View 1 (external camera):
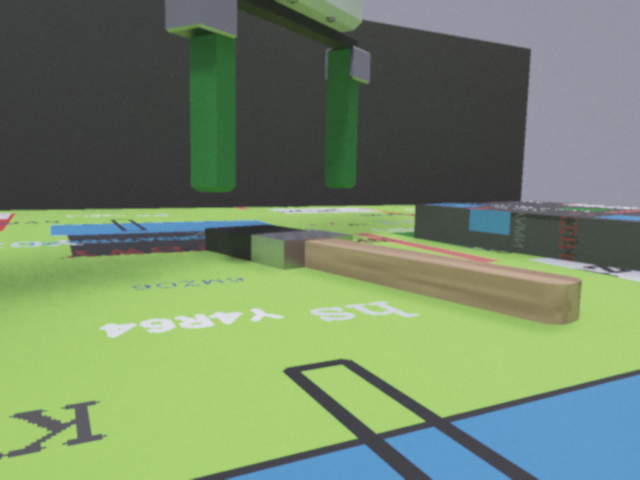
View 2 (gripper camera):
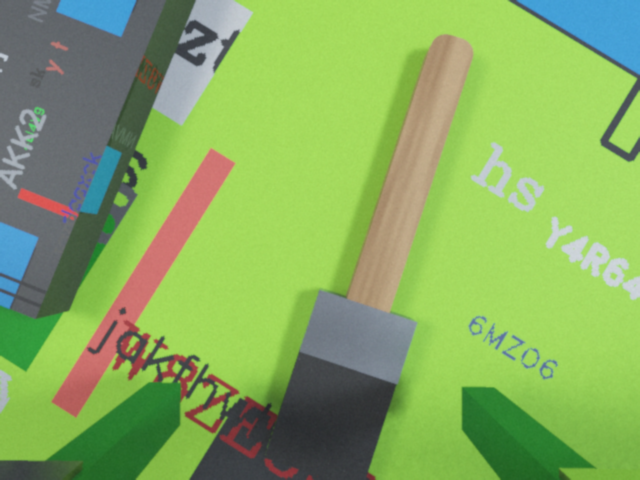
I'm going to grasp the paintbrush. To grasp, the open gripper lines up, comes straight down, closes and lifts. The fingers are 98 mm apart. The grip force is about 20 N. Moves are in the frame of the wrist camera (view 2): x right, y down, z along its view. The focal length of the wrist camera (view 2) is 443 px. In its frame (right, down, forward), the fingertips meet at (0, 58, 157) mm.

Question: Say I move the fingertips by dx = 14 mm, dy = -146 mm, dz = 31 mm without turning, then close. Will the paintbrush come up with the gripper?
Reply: No.

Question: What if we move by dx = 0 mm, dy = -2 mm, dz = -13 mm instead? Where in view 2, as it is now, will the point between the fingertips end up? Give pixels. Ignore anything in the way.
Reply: (320, 410)

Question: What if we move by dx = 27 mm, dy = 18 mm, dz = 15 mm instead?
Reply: (390, 435)
